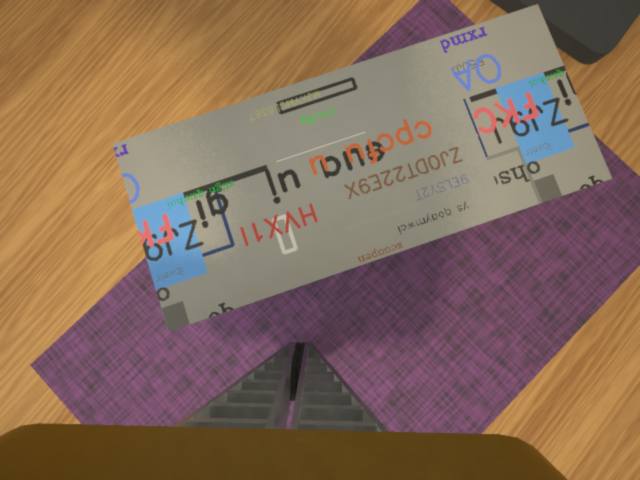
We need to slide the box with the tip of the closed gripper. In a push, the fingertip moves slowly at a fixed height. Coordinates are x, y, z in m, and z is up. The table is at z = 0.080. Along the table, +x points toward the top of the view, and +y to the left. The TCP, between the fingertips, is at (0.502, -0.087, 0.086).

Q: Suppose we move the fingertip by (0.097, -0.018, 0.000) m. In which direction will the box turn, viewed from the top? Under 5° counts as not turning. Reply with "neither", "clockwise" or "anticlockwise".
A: clockwise
